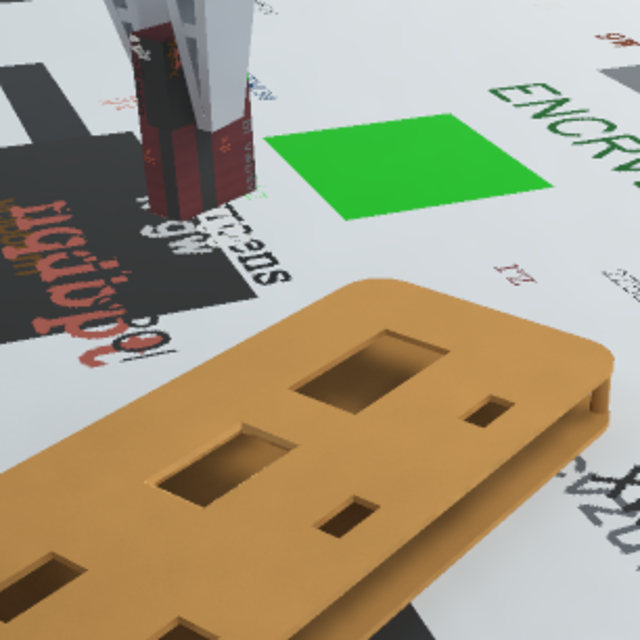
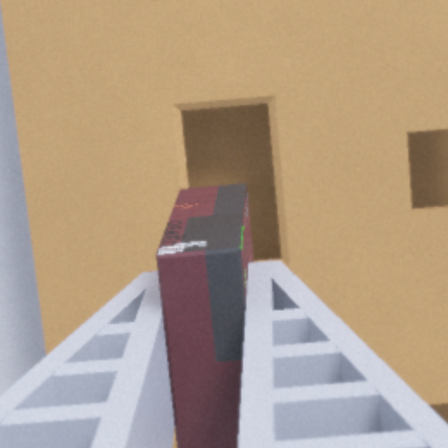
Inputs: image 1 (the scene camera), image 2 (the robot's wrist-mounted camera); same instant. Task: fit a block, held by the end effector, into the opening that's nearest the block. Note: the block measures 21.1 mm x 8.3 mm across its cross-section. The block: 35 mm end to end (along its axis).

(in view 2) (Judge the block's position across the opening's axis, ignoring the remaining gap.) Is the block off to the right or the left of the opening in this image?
The right
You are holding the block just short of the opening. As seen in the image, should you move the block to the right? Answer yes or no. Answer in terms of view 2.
No
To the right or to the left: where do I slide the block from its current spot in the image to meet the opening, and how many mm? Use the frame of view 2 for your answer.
To the left, 0.7 mm
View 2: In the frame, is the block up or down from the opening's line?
It's up from the line in the frame.
